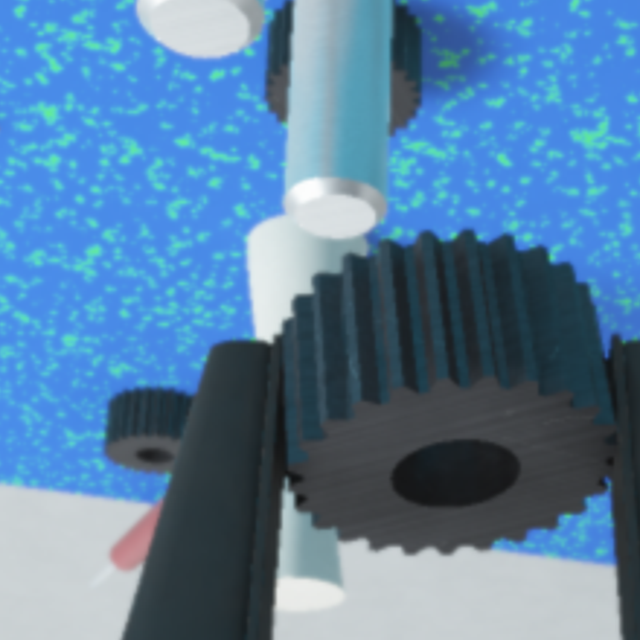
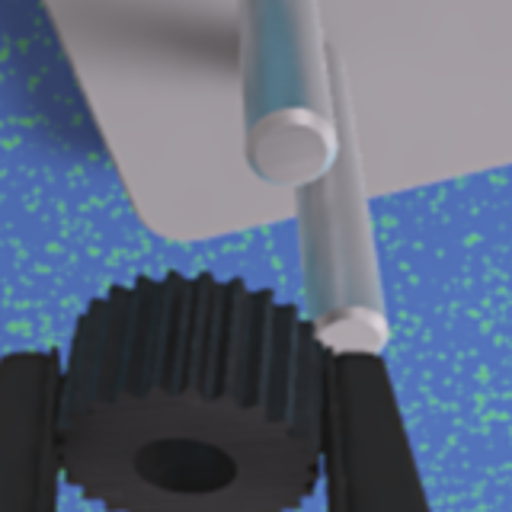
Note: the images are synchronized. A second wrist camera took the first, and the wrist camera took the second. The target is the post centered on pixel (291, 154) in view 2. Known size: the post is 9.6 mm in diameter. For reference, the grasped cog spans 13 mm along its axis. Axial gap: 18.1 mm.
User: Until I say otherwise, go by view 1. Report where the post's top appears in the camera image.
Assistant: (335, 216)
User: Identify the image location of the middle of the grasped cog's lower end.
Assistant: (438, 333)
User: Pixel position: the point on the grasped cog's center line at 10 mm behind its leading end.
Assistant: (451, 437)
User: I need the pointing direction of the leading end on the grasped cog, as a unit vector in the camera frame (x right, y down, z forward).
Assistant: [-0.10, -0.81, 0.57]
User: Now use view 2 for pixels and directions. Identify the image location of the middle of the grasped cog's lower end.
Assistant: (198, 353)
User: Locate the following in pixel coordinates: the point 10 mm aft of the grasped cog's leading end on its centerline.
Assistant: (188, 437)
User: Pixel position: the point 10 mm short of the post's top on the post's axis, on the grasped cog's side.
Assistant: (297, 213)
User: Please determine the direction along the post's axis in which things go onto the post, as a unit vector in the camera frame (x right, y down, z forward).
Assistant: [0.00, -0.71, 0.70]
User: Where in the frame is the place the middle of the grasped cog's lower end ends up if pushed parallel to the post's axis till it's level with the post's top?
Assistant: (198, 239)
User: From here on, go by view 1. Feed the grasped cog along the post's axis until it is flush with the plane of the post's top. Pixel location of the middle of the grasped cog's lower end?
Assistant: (438, 145)
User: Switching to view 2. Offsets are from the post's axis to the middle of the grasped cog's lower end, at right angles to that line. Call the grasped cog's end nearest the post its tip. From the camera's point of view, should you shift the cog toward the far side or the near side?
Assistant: The near side
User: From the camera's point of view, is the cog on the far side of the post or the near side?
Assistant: The far side
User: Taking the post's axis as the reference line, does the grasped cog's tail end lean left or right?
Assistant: Left
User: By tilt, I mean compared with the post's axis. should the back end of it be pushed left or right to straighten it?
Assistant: right
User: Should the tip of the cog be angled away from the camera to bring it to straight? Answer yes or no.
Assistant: yes
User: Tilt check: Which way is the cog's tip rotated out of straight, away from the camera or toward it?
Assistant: The tip is rotated 8° toward the camera.
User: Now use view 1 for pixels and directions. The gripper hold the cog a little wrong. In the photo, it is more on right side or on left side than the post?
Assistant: Right side
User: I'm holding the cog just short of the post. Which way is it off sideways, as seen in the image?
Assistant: Right.
